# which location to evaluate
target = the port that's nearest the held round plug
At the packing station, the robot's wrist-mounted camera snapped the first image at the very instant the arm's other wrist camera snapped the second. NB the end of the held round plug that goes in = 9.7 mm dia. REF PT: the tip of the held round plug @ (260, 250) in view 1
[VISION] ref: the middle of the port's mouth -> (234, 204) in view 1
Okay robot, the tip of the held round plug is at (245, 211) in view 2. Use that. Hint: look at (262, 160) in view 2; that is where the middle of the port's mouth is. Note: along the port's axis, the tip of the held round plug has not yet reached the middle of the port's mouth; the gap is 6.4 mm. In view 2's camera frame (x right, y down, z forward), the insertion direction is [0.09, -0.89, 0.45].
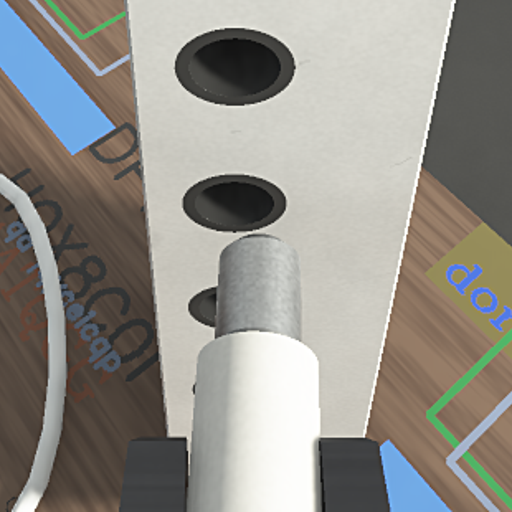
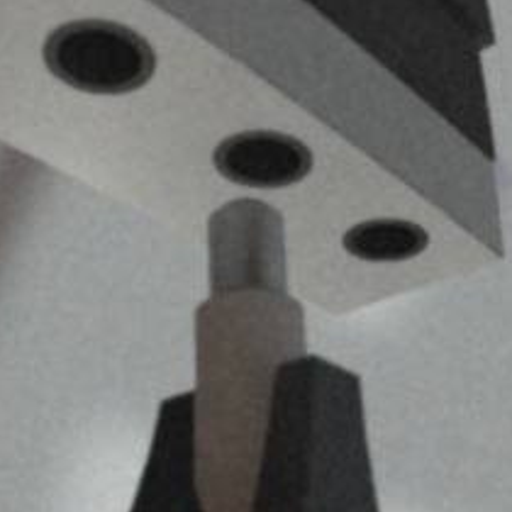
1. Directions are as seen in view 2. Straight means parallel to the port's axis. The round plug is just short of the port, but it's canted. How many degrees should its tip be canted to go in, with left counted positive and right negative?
-5°
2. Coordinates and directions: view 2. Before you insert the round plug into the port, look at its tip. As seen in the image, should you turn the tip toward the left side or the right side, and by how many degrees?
The right side, 5 degrees
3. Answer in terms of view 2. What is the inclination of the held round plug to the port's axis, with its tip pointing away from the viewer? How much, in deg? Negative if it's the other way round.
-1
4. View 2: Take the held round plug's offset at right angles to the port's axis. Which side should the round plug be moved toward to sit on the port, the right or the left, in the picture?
right
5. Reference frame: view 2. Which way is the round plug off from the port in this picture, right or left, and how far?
Left, 2.0 mm
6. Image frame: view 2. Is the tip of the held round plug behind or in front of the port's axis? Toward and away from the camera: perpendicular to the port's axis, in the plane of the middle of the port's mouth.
Behind
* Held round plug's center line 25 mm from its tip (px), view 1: (254, 471)
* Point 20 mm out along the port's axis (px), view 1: (235, 366)
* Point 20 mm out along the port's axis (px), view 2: (256, 300)
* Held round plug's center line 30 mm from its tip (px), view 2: (253, 442)
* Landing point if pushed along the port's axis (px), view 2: (247, 170)
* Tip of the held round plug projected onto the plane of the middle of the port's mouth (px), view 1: (259, 202)
